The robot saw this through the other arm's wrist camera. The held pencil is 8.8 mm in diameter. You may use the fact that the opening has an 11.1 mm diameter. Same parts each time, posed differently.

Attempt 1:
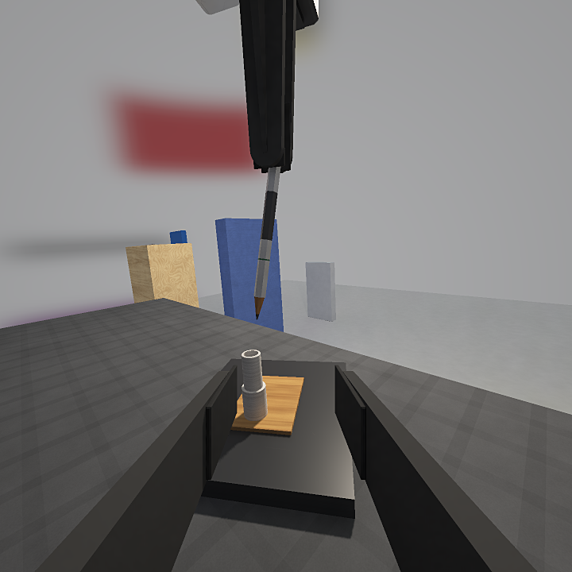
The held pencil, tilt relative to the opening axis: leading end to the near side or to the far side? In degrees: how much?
near side, 5°

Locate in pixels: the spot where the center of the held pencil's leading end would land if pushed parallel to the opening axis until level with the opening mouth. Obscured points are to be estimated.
(259, 354)

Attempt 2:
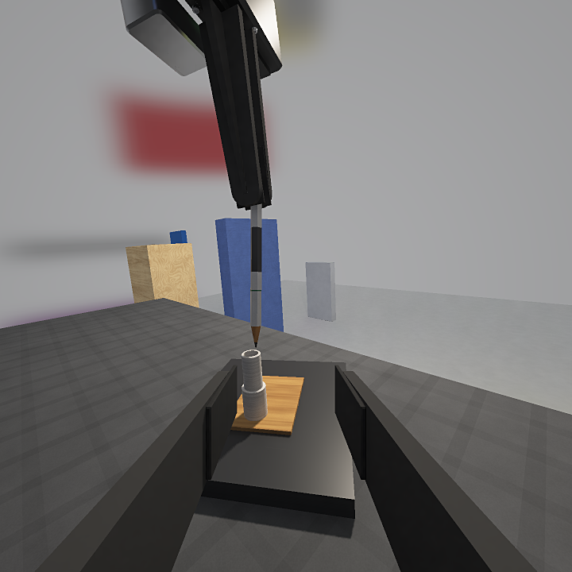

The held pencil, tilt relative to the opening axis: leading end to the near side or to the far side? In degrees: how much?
near side, 9°

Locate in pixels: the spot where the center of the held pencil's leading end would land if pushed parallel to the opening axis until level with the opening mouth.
(256, 351)

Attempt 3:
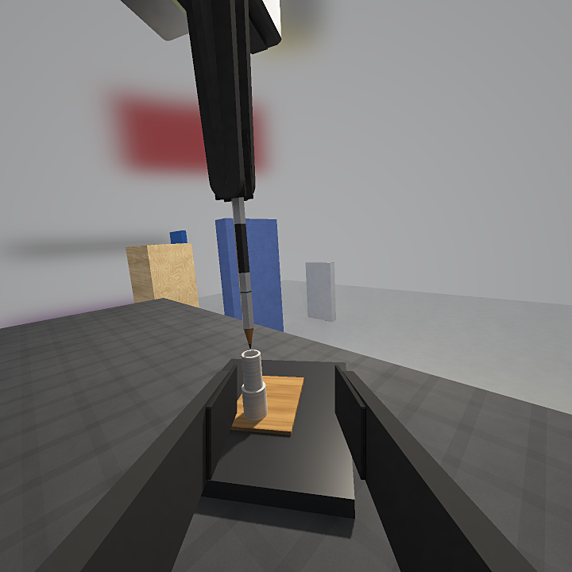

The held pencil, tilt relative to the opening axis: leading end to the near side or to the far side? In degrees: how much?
0°

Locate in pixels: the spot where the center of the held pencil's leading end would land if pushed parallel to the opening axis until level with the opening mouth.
(250, 353)

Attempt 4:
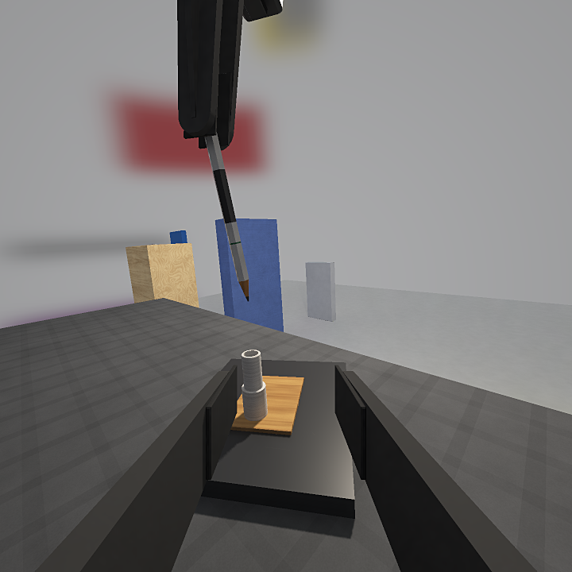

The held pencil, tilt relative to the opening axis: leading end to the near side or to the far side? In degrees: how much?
far side, 4°

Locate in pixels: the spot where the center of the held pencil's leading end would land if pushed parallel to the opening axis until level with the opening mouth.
(252, 351)

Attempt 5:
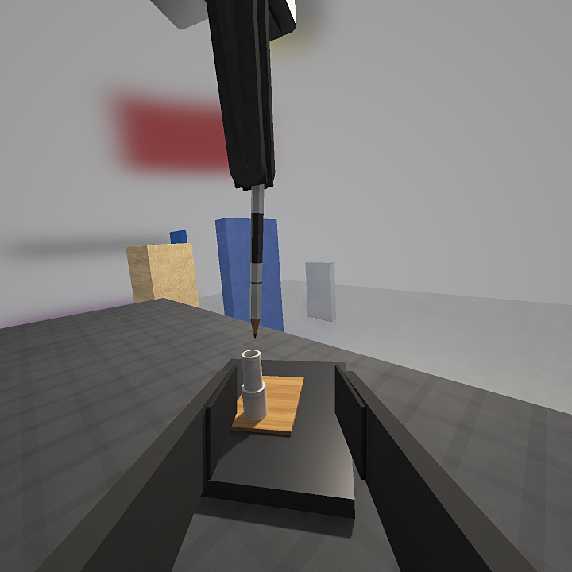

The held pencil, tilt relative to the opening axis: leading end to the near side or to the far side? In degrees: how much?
far side, 4°

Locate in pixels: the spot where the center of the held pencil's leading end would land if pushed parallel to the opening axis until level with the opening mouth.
(256, 352)

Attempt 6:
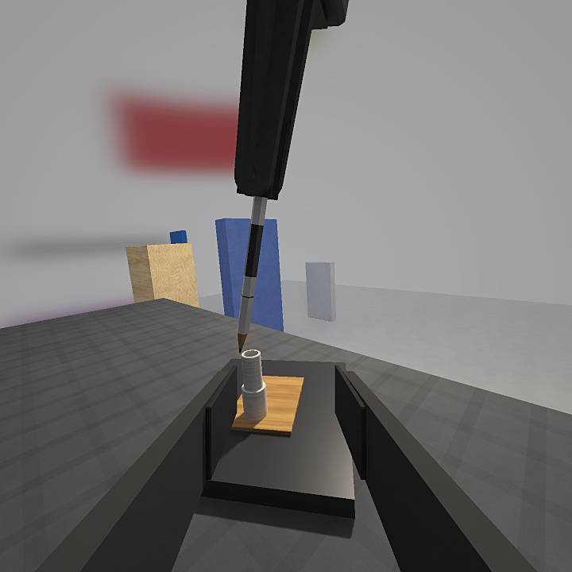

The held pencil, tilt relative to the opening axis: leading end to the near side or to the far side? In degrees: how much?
far side, 7°

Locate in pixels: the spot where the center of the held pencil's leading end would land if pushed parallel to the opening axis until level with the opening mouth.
(240, 358)

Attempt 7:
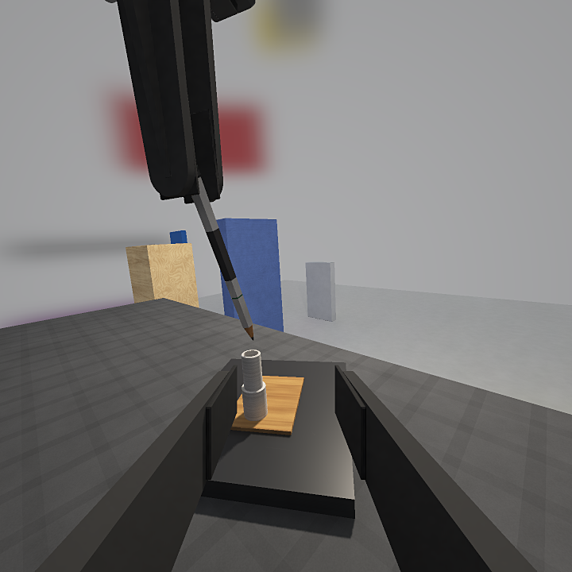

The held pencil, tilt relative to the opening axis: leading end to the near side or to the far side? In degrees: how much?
far side, 23°

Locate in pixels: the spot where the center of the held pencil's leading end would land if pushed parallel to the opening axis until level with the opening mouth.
(254, 350)

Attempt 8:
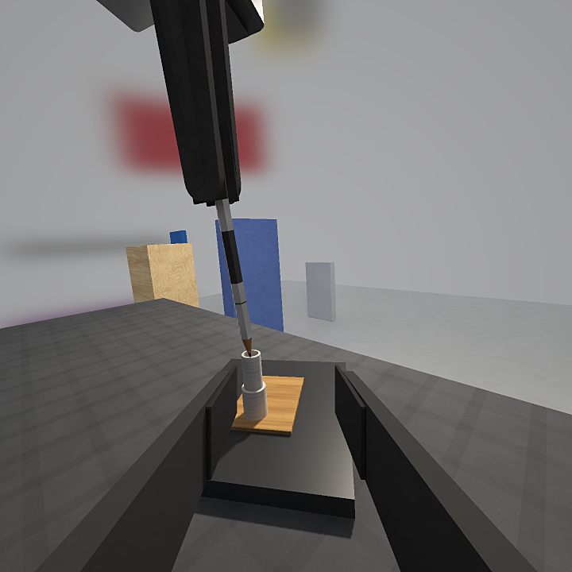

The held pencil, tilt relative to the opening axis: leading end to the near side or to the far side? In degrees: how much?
far side, 8°

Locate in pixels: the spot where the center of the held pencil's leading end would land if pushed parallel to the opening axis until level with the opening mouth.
(250, 357)
